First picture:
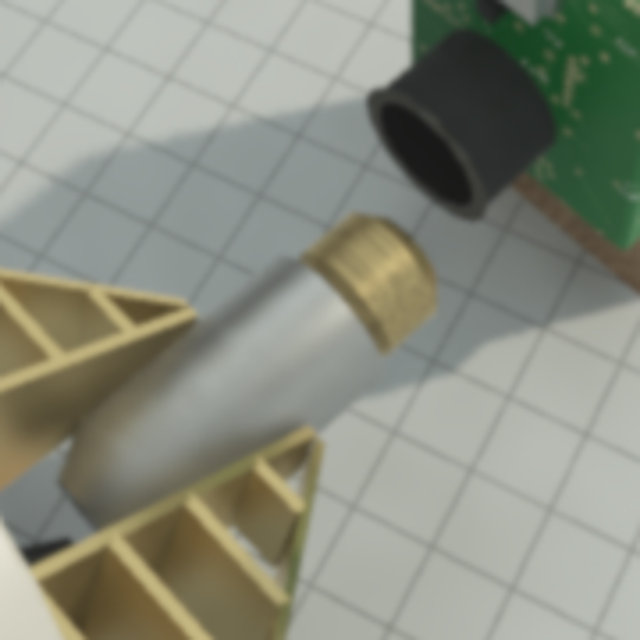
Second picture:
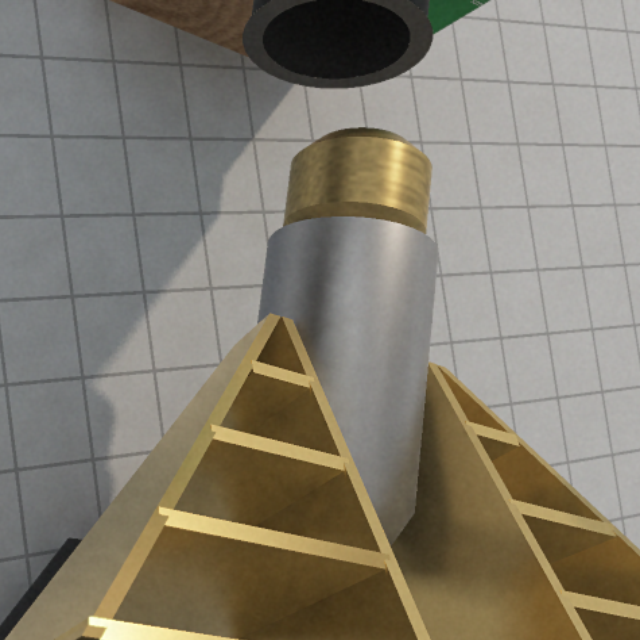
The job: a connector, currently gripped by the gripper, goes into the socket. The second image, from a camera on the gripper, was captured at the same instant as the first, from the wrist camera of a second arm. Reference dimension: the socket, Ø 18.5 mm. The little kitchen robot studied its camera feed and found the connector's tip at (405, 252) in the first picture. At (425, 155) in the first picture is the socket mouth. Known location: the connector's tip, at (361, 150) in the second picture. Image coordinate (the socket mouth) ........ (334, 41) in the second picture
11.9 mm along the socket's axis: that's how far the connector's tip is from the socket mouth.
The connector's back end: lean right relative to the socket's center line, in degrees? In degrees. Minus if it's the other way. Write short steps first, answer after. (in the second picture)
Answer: Leading end at (361, 150)
30 mm back along its center line: (337, 368)
If it were straight, that would be at (337, 369)
The difference has a component of 0.6 px left
At about 8.22 px/mm, that's 0.6 / 8.22 = 0.1 mm
Its back end leans asin(0.1 / 30) = 0° that way
So: 0
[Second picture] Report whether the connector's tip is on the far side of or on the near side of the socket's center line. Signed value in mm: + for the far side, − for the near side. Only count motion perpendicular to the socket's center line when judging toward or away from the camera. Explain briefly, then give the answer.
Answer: The second picture: leading end at (361, 150), socket at (334, 41)
The first picture: leading end at (405, 252), socket at (425, 155)
Let g be the gap along the axis, d the offset away from the second picture's camera, and s the offset to the right in the second picture
s ≈ 4.9 mm
In the second picture it looks 13.5 mm out along the axis: 0.85 g + 0.53 d - 0.01 s = 13.5
In the first picture it looks 8.2 mm across the axis (down is positive): 0.86 d + 0.51 s = 8.2
Solving: g = 11.8 mm, d = 6.6 mm
So: 6.6
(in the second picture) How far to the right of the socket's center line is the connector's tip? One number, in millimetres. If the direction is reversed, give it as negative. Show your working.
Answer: Leading end at (361, 150), socket at (334, 41)
Gap along the axis ≈ 11.9 mm
Pushed straight in, it lands at (370, 68)
Its miss has a component of 38.9 px right
Scale that way ≈ 7.88 px/mm
Offset = 38.9 / 7.88 = 4.9 mm
So: 4.9
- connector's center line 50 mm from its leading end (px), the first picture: (115, 501)
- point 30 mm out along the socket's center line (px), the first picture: (265, 293)
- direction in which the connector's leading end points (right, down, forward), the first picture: [0.72, -0.59, 0.36]
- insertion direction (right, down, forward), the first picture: [0.71, -0.61, 0.35]
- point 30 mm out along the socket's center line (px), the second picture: (309, 260)
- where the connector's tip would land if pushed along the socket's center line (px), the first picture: (465, 197)
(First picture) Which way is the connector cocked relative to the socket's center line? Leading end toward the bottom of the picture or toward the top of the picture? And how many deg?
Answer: down, 1°
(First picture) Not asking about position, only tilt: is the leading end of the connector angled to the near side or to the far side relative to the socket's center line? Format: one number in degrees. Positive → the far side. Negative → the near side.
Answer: 0
